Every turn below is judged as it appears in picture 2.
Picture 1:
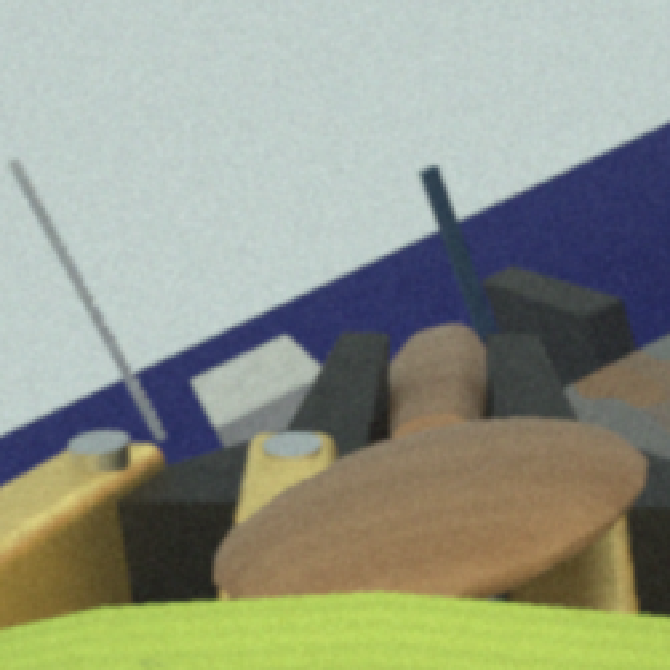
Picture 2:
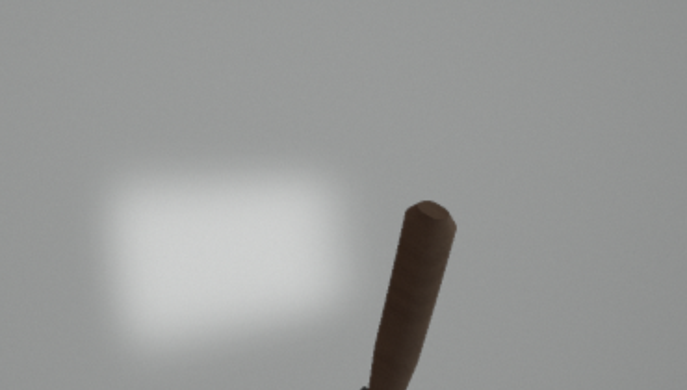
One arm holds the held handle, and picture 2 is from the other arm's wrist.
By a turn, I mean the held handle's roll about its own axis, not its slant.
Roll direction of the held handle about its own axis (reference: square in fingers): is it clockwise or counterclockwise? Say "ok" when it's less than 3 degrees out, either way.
clockwise

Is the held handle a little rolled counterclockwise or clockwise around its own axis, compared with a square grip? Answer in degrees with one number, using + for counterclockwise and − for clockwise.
-13.6

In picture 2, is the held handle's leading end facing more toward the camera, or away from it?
toward

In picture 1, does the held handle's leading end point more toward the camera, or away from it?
away
